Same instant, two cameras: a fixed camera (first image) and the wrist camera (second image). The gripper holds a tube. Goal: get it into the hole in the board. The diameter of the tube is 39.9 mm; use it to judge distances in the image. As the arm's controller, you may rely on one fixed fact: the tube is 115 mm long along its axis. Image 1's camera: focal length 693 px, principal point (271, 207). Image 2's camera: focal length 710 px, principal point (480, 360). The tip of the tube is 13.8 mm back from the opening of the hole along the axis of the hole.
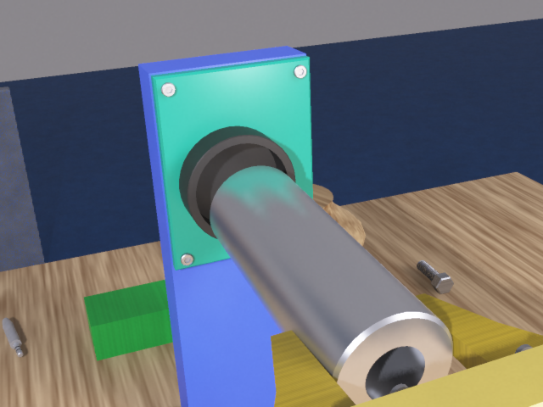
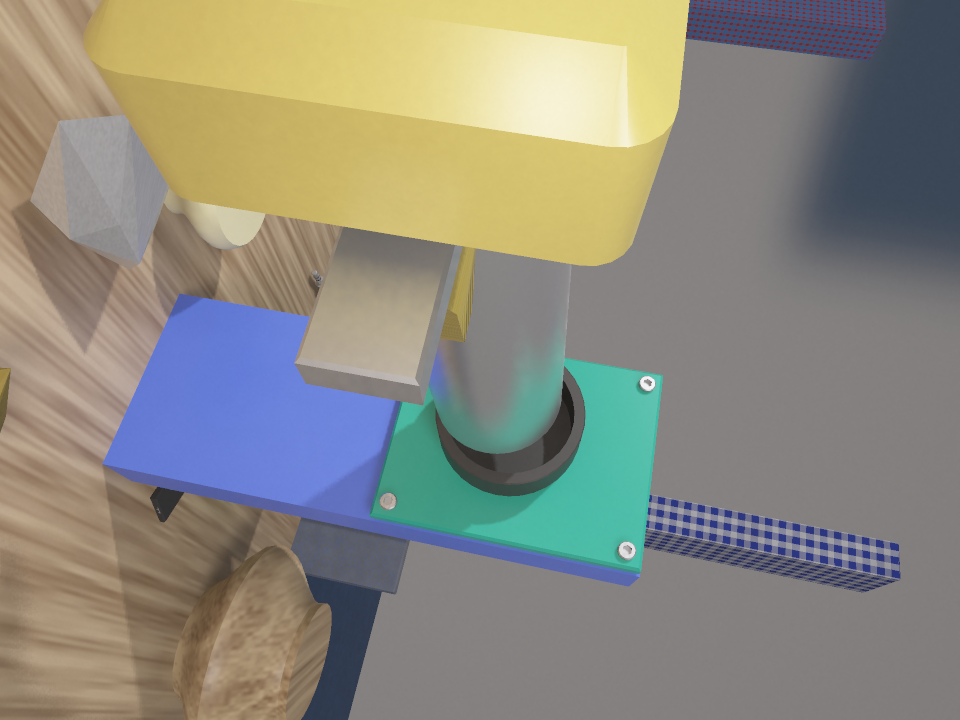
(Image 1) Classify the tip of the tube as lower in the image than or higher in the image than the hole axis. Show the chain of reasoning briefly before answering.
Tip at (255, 210), hole at (243, 190)
Gap along the axis ≈ 13.8 mm
Pushed straight in, it lands at (244, 198)
Its miss has a component of 8.4 px down in the image
Scale that way ≈ 2.13 px/mm
Offset = 8.4 / 2.13 = 3.9 mm
Answer: lower
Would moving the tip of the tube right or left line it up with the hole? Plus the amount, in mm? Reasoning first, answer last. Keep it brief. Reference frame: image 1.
Tip at (255, 210), hole at (243, 190)
Gap along the axis ≈ 13.8 mm
Pushed straight in, it lands at (244, 198)
Its miss has a component of 0.9 px right
Scale that way ≈ 2.18 px/mm
Offset = 0.9 / 2.18 = 0.4 mm
Answer: left, 0.4 mm
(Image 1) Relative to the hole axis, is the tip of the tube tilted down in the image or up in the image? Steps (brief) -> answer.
Tip at (255, 210)
50 mm back along its center line: (302, 265)
If it were straight, that would be at (302, 260)
The difference has a component of 5.8 px down in the image
At about 2.48 px/mm, that's 5.8 / 2.48 = 2.3 mm
Its tail end leans asin(2.3 / 50) = 3° that way, so its tip points up in the image
Answer: up
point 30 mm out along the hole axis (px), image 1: (267, 215)
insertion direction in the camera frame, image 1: [-0.36, -0.36, 0.86]
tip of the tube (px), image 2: (498, 393)
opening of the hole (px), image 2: (510, 411)
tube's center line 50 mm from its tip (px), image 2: (488, 315)
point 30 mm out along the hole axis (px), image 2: (511, 373)
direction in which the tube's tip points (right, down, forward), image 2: [0.07, 0.44, 0.90]
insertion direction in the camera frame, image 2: [0.03, 0.43, 0.90]
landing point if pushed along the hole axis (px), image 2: (498, 409)
